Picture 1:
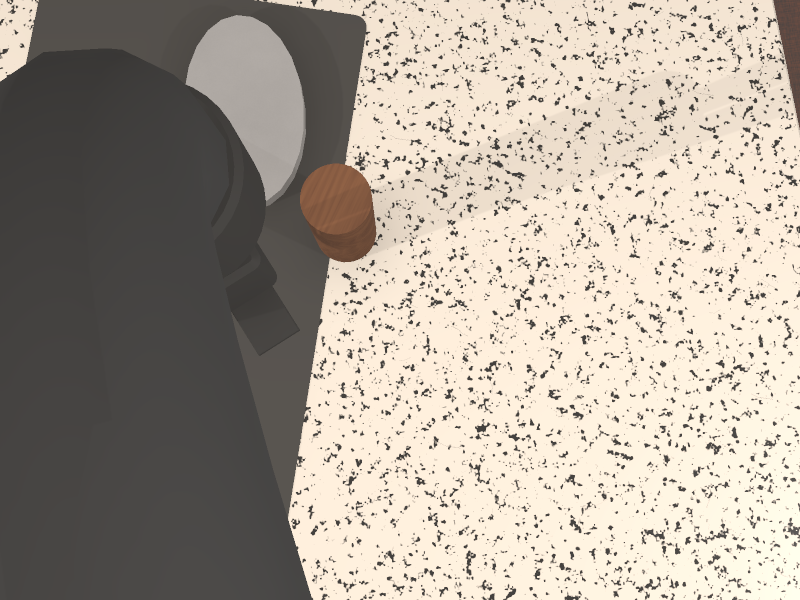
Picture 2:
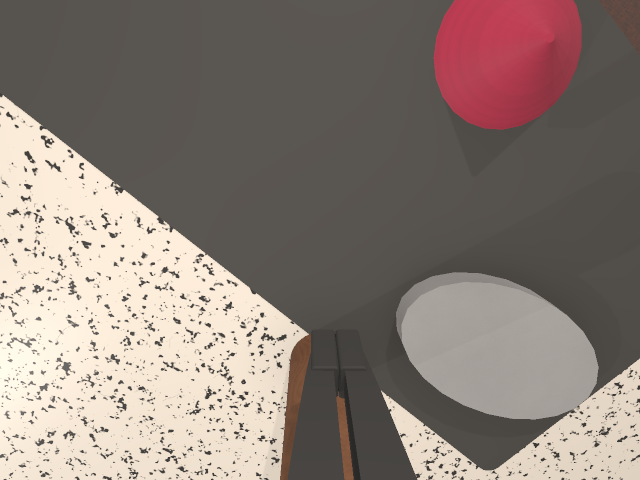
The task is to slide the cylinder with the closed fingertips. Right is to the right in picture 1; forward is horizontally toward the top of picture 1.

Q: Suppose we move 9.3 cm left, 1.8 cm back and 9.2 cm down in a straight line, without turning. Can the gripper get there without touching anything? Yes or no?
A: No
